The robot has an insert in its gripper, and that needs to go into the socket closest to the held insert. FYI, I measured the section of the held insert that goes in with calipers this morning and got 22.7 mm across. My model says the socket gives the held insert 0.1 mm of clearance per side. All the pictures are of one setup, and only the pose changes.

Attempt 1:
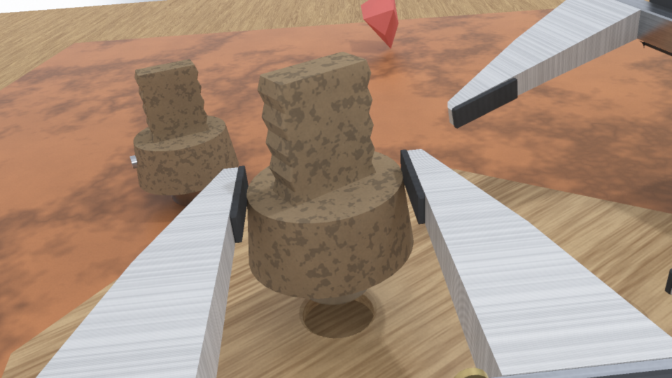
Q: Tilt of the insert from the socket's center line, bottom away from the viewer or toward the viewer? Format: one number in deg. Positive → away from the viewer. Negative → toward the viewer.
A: 0
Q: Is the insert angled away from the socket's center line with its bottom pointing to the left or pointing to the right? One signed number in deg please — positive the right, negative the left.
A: 0
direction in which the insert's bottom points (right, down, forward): [0.08, 0.86, 0.50]

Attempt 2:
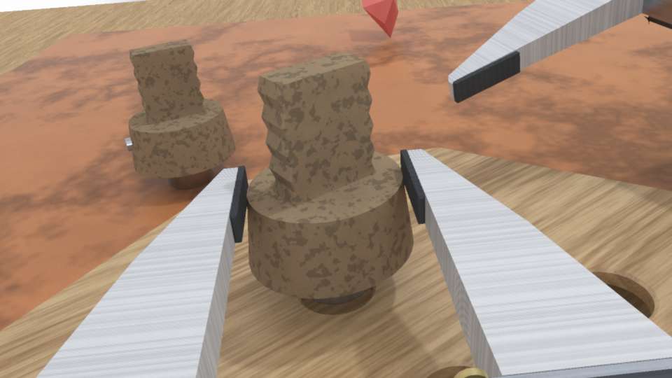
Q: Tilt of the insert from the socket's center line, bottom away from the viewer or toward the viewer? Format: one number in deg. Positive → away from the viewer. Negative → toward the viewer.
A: 0
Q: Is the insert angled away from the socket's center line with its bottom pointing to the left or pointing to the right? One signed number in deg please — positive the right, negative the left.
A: 0
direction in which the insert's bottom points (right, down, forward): [0.08, 0.86, 0.50]

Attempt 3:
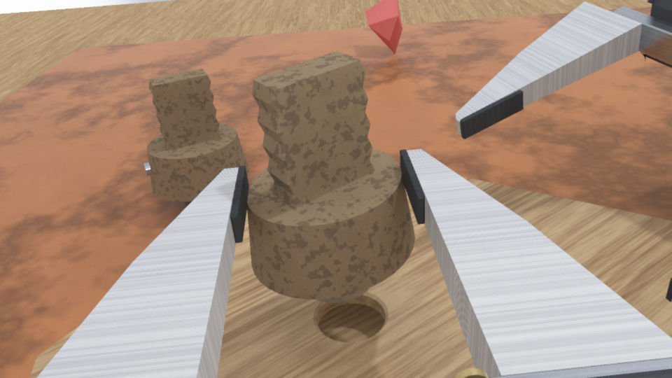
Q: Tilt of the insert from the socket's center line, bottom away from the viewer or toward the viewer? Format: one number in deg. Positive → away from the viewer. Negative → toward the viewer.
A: 1
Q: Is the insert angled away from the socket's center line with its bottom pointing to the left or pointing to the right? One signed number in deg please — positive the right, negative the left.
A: 2
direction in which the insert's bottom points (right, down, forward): [0.11, 0.85, 0.52]

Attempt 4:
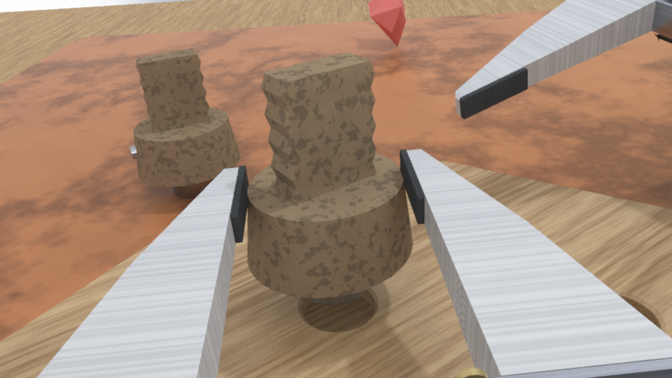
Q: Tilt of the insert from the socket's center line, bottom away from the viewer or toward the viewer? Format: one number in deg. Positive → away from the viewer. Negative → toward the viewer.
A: -1
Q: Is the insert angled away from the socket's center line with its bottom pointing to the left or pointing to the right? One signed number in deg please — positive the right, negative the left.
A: -1
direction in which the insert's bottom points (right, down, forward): [0.05, 0.87, 0.48]

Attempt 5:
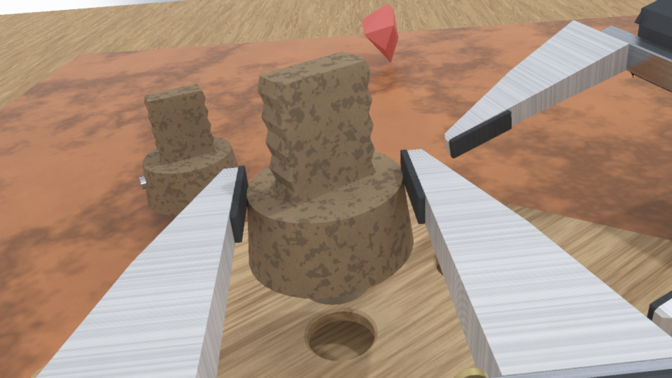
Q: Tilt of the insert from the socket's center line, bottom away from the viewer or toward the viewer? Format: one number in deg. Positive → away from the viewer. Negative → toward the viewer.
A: 0
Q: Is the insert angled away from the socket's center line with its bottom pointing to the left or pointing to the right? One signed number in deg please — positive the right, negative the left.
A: 0
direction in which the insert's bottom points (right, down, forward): [0.08, 0.86, 0.50]

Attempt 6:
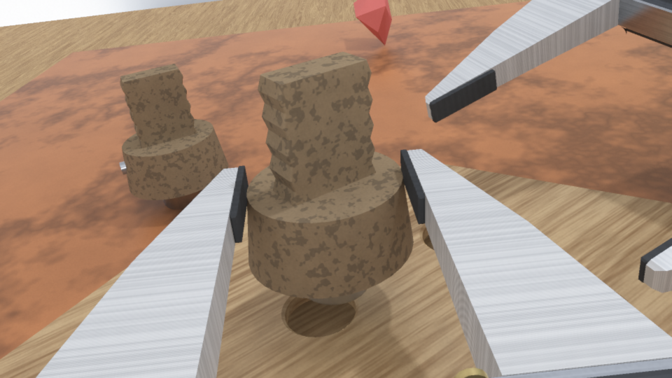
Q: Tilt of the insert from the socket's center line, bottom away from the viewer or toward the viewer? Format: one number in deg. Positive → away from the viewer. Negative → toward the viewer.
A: 0
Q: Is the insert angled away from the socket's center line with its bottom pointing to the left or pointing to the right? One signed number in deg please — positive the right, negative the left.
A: -2
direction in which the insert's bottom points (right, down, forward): [0.08, 0.87, 0.50]

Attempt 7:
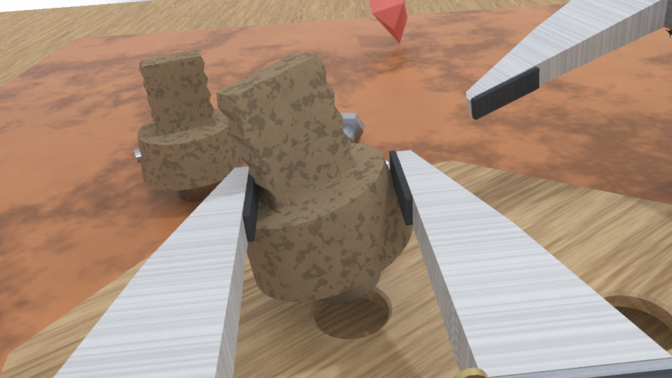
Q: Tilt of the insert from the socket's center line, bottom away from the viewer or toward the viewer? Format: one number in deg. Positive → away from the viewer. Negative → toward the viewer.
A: -2
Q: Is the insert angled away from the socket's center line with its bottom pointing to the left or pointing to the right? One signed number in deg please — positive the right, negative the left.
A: 13
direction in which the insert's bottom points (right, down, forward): [0.30, 0.84, 0.46]

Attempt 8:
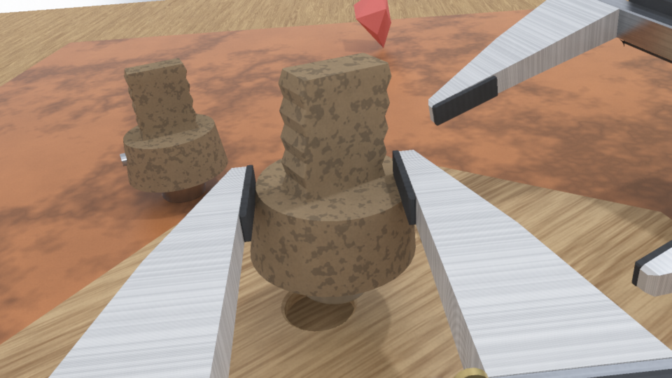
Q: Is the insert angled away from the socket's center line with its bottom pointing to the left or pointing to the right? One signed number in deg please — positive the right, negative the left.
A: -5
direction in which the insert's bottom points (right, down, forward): [-0.01, 0.87, 0.50]
